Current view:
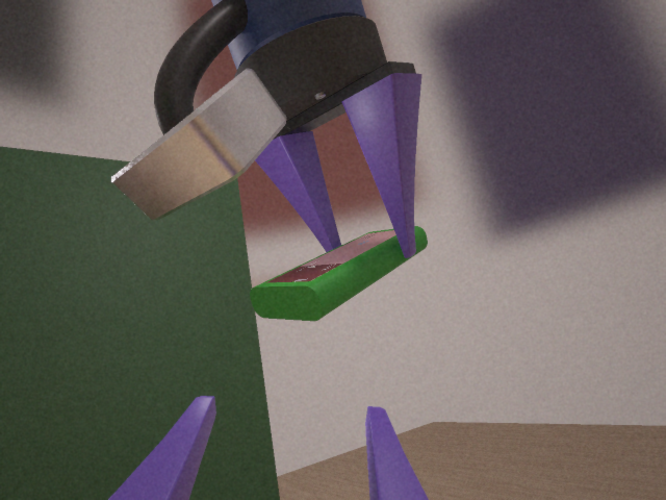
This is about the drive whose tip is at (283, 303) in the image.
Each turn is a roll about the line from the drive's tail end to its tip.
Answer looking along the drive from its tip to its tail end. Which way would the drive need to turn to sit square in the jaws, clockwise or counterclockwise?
Counterclockwise

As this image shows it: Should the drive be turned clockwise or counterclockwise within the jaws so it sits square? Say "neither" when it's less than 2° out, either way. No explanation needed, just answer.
Counterclockwise

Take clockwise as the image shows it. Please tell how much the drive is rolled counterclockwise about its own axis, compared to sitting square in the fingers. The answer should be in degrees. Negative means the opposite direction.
-5

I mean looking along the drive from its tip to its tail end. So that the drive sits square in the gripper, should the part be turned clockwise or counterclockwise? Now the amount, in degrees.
5° counterclockwise

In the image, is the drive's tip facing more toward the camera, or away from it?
Toward
